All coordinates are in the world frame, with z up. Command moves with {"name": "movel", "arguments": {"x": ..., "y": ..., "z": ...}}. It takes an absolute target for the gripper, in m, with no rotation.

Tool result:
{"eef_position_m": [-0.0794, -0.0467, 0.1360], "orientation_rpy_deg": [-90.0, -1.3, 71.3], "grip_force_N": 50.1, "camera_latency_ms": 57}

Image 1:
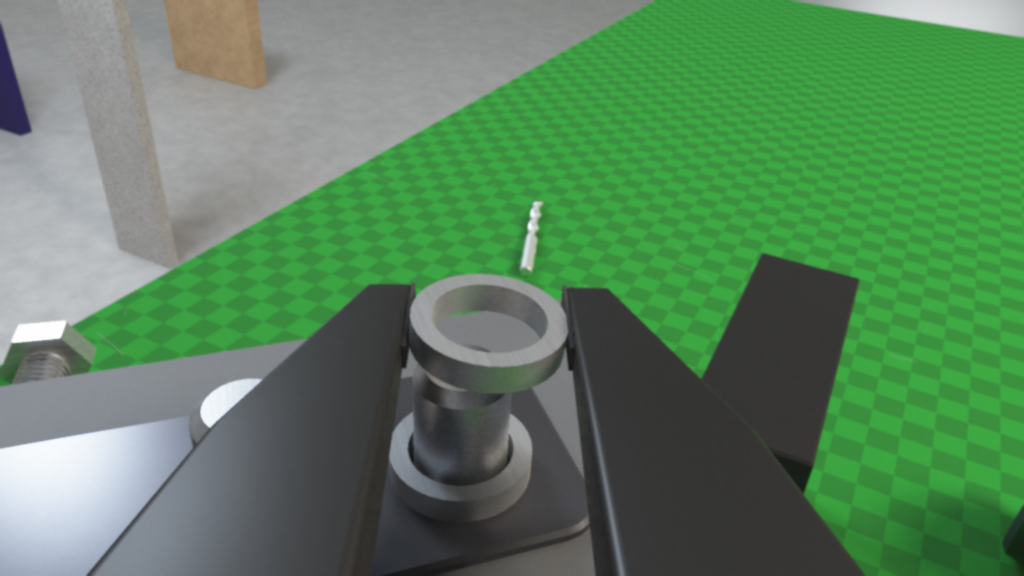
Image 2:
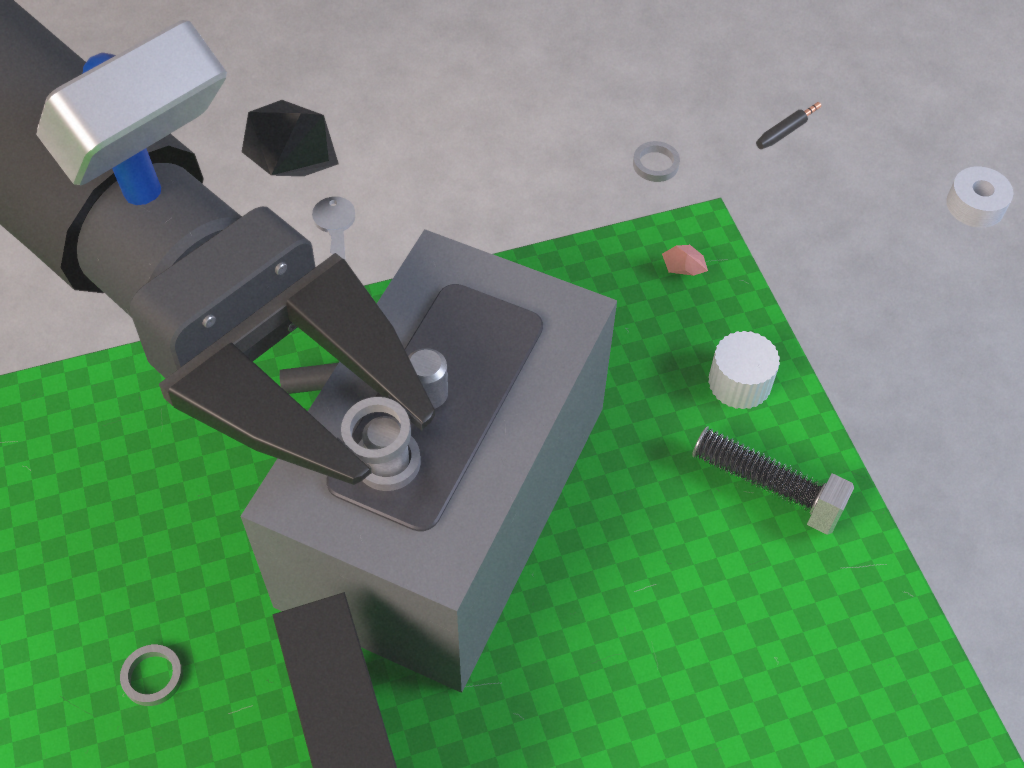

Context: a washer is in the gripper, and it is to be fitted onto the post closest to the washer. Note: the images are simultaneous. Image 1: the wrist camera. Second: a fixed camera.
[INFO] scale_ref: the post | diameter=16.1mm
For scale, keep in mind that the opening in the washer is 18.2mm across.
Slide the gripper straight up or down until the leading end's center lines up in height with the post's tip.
{"name": "movel", "arguments": {"x": -0.0794, "y": -0.0467, "z": 0.1319}}
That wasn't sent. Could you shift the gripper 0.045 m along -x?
{"name": "movel", "arguments": {"x": -0.1244, "y": -0.0467, "z": 0.1360}}
